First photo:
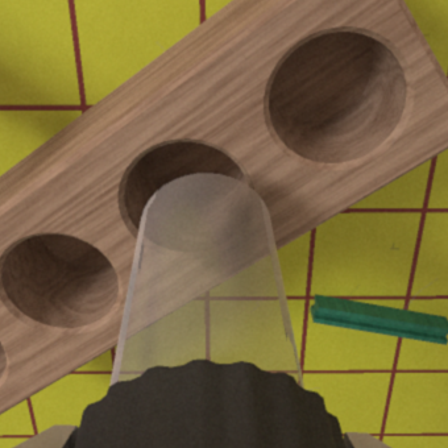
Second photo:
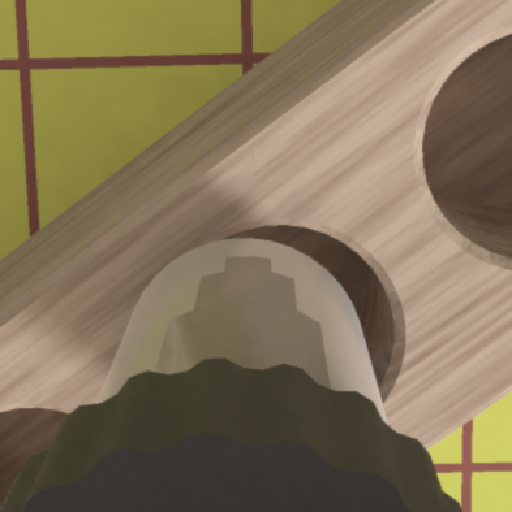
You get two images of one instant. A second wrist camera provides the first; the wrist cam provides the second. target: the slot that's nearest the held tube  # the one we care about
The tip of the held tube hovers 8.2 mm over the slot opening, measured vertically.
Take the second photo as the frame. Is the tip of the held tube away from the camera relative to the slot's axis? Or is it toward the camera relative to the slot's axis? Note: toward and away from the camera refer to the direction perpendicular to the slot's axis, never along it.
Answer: toward

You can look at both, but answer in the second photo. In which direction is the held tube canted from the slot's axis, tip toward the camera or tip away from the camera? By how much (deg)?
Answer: away, 3 degrees

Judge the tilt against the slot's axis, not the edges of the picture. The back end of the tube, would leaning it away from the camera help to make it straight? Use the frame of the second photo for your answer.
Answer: Yes

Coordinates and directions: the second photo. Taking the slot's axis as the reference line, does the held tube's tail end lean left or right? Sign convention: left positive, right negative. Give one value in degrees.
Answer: 1
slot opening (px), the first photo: [187, 202]
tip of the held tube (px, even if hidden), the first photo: [205, 227]
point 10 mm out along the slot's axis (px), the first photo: [184, 225]
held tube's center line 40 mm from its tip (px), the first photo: [207, 377]
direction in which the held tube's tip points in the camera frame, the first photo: [-0.03, -0.47, 0.88]
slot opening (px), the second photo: [280, 338]
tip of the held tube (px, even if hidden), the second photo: [244, 351]
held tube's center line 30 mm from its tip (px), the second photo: [238, 460]
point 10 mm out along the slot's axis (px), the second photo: [283, 370]
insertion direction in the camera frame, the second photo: [0.01, -0.18, 0.98]
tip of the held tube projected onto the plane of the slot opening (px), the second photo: [244, 326]
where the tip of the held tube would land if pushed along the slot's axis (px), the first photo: [206, 208]

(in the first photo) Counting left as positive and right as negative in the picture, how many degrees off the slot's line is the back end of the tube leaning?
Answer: -2°

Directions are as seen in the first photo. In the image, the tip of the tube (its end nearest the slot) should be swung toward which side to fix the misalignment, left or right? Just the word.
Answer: right

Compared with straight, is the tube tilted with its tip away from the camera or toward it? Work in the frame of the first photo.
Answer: It's tilted with its tip toward the camera.

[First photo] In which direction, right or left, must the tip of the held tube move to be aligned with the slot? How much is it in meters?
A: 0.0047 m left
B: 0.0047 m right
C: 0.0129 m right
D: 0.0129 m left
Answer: A

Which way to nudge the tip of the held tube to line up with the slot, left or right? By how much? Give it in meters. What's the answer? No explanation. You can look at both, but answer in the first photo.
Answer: left, 0.0047 m
